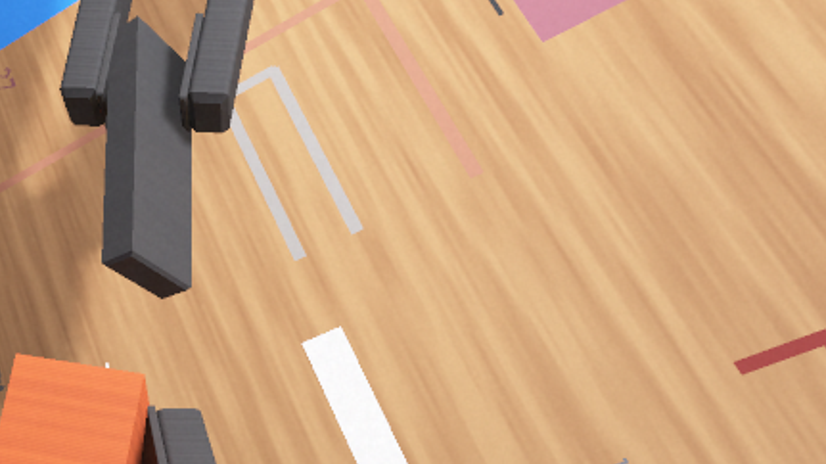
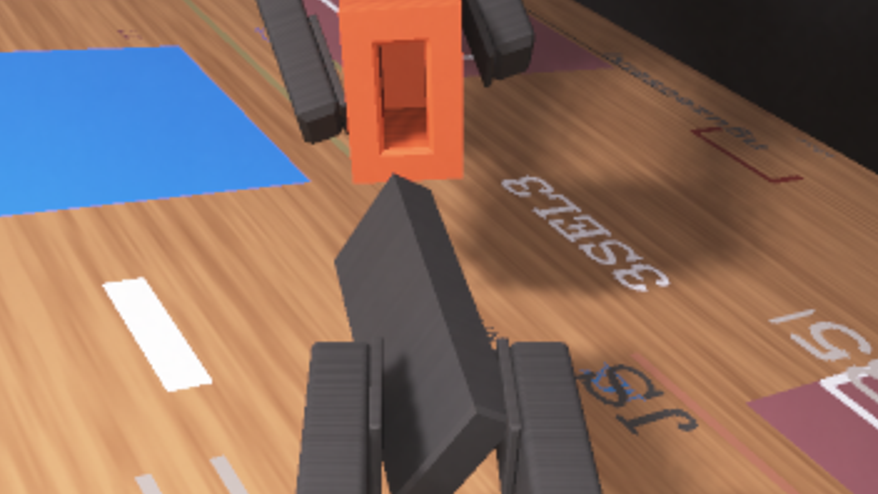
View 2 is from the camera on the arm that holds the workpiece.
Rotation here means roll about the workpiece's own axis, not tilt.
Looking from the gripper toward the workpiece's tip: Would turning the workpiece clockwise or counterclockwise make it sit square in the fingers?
counterclockwise
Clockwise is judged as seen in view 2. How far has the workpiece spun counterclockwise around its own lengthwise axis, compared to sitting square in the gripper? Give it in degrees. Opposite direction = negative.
-32
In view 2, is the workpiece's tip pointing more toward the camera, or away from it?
away
